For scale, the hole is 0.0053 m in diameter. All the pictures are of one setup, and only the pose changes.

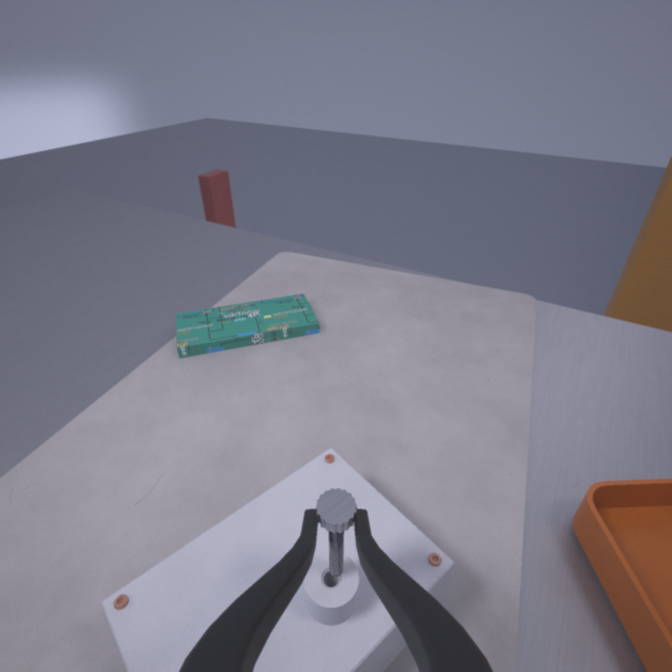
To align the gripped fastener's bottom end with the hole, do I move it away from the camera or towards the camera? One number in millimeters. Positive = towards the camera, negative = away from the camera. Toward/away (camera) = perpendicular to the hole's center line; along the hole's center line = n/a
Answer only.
+2.0
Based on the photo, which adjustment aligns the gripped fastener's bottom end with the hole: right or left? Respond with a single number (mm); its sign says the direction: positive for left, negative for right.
+1.7
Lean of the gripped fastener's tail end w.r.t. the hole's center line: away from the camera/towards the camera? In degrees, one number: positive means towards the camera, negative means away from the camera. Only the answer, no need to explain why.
0.0
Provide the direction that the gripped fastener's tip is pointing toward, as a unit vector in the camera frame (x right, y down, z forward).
[0.00, 0.82, 0.58]

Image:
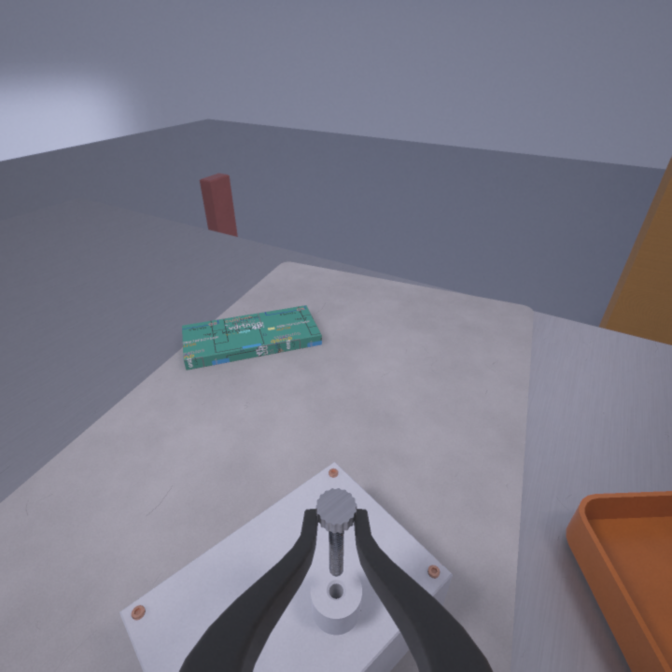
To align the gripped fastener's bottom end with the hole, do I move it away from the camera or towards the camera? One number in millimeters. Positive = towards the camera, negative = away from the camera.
0.0
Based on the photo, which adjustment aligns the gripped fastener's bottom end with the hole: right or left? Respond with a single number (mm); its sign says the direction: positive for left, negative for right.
0.0
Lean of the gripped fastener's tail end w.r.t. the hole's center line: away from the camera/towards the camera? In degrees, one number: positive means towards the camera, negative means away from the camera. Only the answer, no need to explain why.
0.0
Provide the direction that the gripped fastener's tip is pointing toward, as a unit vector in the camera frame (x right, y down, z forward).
[0.00, 0.82, 0.58]

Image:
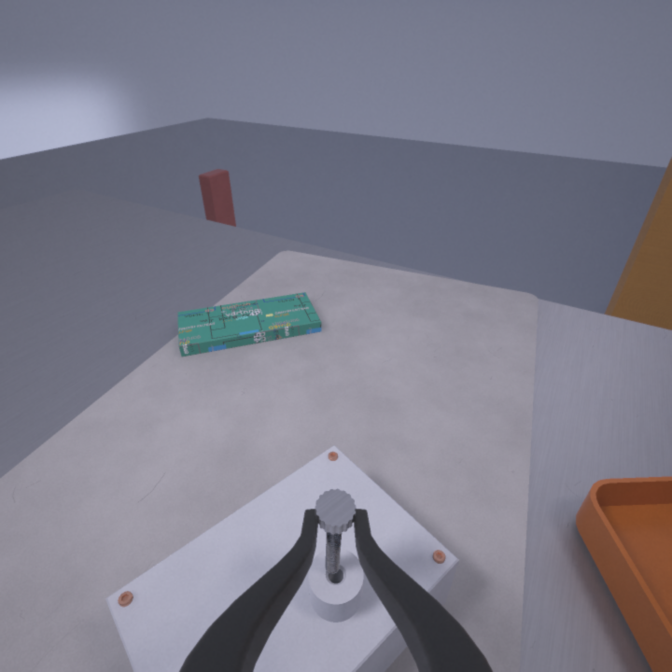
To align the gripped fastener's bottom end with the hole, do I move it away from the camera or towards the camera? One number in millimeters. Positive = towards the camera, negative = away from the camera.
+2.3
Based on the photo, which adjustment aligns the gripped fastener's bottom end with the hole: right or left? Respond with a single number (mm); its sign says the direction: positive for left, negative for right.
-1.3
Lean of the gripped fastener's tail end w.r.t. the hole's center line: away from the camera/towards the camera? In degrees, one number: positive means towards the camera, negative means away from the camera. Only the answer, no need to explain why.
+1.9
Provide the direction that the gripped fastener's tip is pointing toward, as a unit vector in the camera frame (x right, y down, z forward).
[-0.03, 0.80, 0.60]

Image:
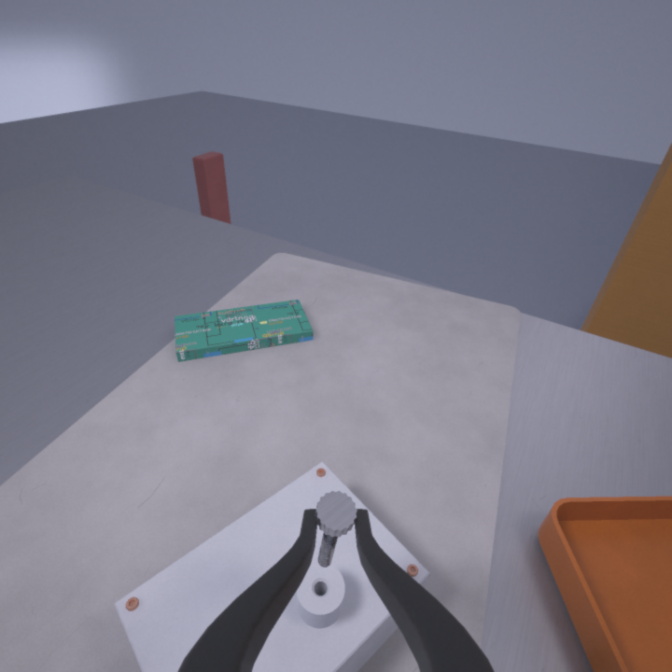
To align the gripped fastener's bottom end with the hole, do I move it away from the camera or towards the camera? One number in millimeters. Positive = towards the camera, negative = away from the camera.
-1.2
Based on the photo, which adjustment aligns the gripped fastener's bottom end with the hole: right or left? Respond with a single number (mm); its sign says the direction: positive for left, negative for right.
+0.9
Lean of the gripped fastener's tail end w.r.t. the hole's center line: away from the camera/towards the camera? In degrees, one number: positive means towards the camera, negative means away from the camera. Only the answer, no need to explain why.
+4.0
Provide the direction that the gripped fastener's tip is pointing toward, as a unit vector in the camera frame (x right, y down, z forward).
[-0.11, 0.74, 0.66]

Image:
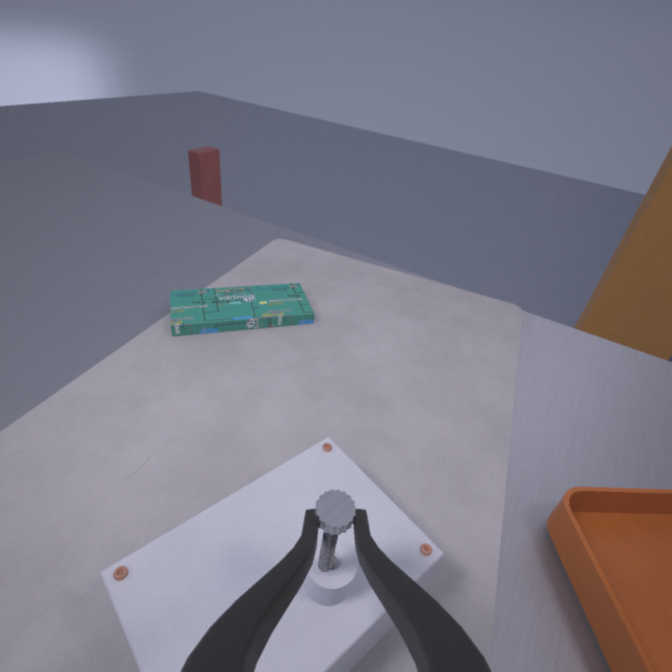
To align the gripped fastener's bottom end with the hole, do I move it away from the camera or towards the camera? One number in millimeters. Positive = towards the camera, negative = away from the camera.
-3.3
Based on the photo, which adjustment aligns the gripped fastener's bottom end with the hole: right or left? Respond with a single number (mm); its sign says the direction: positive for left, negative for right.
-2.0
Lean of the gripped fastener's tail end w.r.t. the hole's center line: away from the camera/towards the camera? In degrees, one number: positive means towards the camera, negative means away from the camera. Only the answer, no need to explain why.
+2.0
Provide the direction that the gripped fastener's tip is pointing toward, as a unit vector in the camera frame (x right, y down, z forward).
[-0.10, 0.78, 0.62]

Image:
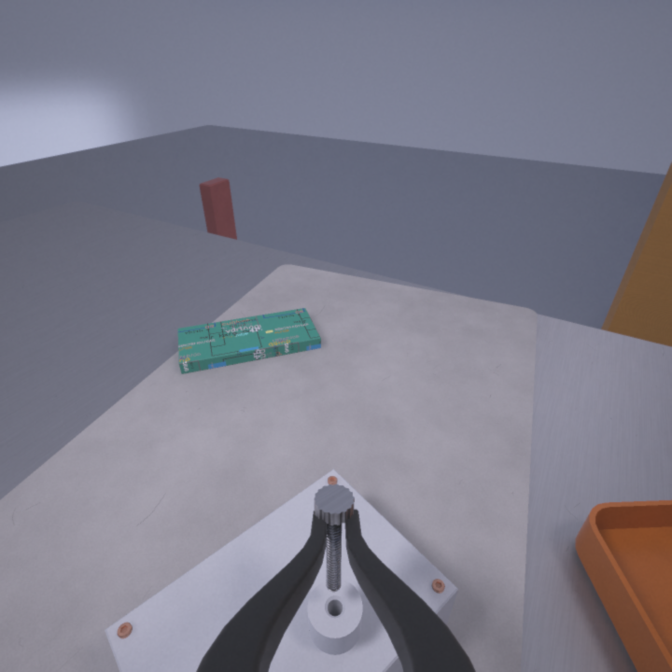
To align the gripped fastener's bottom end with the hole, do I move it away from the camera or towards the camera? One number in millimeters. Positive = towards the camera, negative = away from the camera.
+1.8
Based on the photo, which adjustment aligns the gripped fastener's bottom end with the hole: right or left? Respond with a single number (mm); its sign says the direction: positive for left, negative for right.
-0.5
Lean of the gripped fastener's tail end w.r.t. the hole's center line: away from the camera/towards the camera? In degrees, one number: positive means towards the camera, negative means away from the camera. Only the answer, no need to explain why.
-11.5
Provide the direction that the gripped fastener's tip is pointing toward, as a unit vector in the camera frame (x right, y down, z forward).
[-0.01, 0.92, 0.39]

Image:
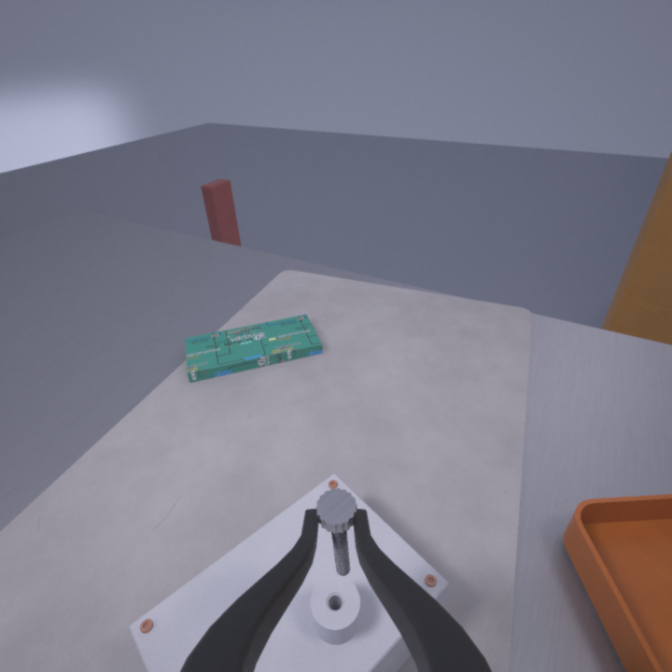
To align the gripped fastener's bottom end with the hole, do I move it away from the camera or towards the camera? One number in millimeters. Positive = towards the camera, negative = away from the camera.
-0.2
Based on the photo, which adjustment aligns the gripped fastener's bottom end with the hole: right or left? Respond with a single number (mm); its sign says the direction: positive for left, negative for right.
+3.5
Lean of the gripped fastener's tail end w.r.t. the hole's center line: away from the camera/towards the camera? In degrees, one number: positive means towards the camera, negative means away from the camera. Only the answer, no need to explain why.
+0.1
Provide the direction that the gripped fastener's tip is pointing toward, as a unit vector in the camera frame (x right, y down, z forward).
[0.06, 0.81, 0.58]
